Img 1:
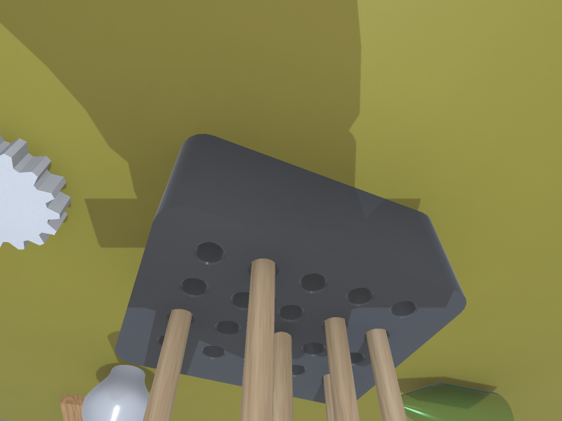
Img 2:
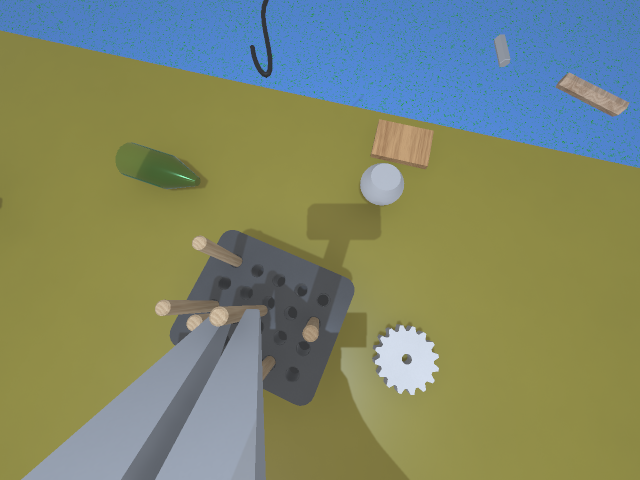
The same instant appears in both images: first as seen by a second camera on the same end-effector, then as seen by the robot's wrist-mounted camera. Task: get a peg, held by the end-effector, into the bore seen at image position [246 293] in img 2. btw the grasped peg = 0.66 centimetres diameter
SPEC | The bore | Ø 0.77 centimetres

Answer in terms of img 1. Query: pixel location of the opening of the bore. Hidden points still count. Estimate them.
(313, 349)

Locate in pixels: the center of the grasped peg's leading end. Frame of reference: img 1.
(281, 335)

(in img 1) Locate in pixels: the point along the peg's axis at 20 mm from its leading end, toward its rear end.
(281, 398)

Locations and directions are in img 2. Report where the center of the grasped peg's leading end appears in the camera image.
(262, 310)

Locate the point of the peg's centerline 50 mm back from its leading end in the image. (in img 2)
(236, 314)

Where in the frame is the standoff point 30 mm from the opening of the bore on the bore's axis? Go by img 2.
(229, 290)

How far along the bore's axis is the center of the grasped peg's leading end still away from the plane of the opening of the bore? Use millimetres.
1.5 mm

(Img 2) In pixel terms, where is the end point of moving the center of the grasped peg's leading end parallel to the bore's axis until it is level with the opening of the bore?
(262, 310)

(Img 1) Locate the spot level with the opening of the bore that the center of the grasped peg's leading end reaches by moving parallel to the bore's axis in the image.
(281, 331)

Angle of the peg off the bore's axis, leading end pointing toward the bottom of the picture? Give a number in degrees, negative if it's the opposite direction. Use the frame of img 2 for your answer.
0.0

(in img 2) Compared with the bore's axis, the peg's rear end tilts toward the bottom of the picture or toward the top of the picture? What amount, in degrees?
0.0°

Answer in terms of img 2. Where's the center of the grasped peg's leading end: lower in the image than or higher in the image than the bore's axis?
lower

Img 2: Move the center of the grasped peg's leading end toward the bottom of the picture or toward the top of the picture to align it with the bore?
up

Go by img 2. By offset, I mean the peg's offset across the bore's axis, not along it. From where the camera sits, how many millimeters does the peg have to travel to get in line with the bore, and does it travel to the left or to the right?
11.0 mm, to the left

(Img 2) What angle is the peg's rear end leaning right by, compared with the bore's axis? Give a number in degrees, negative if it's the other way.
+0.1

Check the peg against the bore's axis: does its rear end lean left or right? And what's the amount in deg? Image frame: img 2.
right, 0.1°
